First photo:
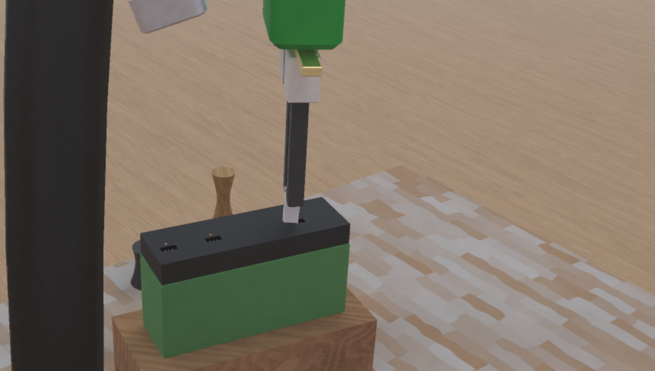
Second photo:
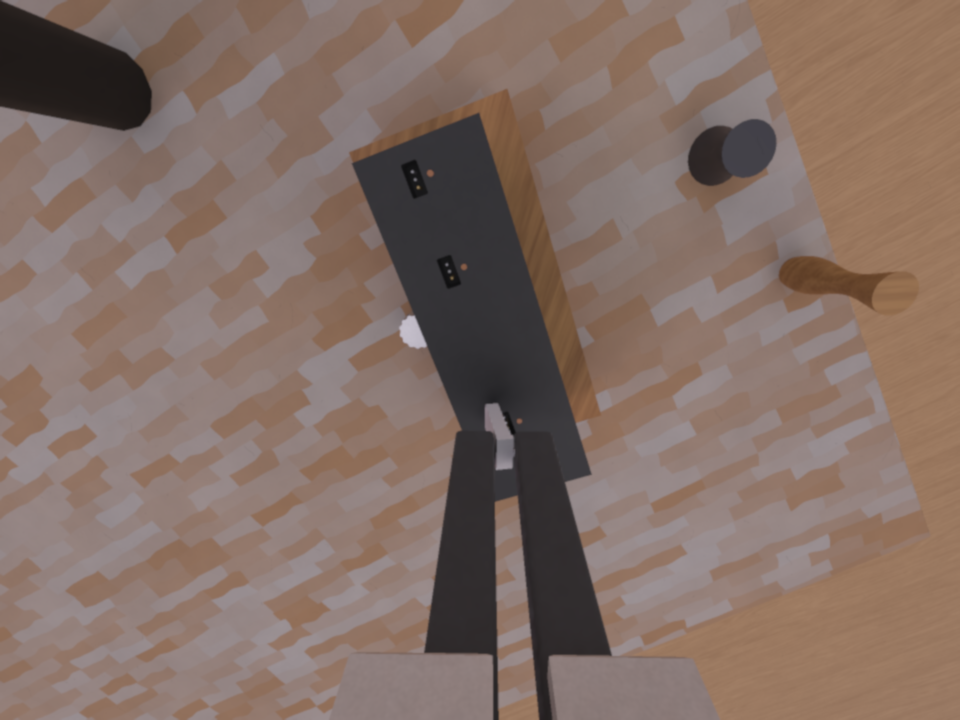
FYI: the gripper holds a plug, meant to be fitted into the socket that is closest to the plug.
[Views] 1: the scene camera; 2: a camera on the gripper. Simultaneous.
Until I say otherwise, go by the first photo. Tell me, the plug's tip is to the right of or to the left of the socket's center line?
left
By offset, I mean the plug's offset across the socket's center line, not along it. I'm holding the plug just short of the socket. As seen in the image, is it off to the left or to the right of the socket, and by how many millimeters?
To the left, 4.9 mm
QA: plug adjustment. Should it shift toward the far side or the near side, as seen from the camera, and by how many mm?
Far side, 6.5 mm
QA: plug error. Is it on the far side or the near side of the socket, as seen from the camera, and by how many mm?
Near side, 6.5 mm
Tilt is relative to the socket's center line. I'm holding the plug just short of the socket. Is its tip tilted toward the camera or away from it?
Toward the camera.
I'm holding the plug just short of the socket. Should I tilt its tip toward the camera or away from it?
Away from the camera.
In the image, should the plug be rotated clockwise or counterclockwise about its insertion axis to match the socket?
counterclockwise
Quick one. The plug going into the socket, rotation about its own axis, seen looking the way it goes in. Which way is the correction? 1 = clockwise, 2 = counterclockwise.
2
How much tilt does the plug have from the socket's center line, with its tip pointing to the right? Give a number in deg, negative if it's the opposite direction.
-3
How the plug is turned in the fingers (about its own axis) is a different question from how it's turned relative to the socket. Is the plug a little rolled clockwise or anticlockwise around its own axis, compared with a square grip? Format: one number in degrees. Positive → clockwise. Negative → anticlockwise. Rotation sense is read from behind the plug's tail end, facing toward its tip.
0
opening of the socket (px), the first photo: [297, 221]
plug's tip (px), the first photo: [290, 221]
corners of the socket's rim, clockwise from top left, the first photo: [288, 221], [302, 218], [305, 221], [291, 224]
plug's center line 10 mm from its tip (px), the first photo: [291, 208]
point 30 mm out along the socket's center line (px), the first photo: [298, 183]
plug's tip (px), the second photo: [491, 415]
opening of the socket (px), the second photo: [505, 424]
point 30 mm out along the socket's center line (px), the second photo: [509, 468]
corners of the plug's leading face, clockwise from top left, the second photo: [485, 403], [498, 402], [497, 426], [484, 427]
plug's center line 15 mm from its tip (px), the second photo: [499, 437]
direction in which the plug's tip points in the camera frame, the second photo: [-0.17, -0.41, 0.90]
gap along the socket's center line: 3.3 mm
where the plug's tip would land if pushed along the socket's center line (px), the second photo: [491, 411]
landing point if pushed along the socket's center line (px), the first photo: [290, 225]
